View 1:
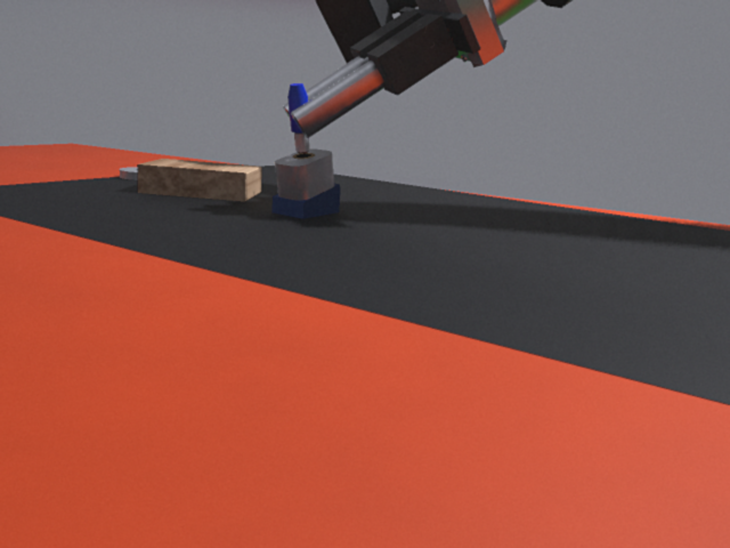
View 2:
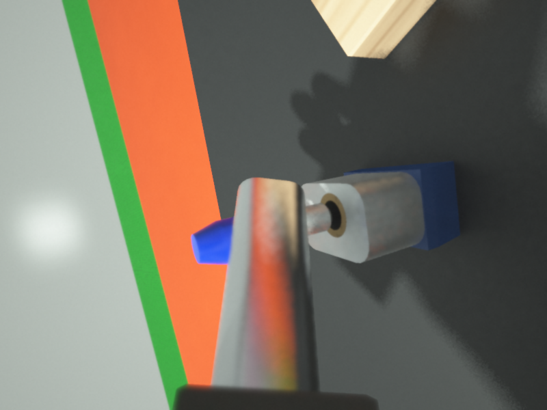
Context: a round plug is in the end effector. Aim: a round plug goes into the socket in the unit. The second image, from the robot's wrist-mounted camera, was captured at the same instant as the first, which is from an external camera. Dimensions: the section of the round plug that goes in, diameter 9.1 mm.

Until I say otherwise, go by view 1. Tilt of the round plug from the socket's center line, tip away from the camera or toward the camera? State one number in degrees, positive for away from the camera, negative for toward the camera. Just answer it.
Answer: 0.0

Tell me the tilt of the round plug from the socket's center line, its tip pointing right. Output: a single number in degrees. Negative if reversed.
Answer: 0.0
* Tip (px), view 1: [303, 152]
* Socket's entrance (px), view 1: [303, 155]
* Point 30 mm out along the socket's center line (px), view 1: [299, 108]
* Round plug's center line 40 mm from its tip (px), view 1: [296, 88]
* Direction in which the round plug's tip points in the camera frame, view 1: [0.05, 0.90, 0.43]
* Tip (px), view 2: [326, 216]
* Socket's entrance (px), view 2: [332, 215]
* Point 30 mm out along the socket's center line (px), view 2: [246, 237]
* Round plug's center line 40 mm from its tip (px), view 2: [203, 246]
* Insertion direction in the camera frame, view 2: [0.89, -0.20, 0.42]
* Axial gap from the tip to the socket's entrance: 2.3 mm
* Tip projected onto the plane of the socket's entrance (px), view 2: [332, 214]
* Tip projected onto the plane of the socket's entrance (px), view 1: [303, 155]
